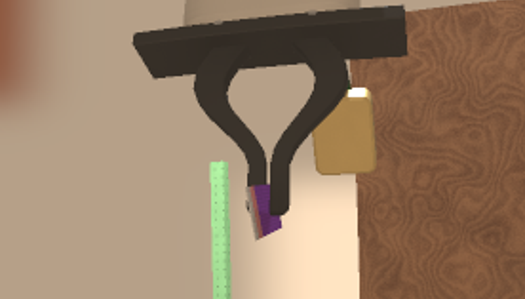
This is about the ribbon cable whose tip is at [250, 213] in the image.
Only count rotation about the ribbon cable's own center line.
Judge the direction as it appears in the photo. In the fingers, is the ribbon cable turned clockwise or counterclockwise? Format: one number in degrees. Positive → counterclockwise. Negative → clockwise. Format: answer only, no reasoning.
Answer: 7.2
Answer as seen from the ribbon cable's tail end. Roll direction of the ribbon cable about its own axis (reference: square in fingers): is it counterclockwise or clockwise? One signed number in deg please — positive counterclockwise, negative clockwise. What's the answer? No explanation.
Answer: -7.2
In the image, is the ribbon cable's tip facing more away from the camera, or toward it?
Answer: Toward
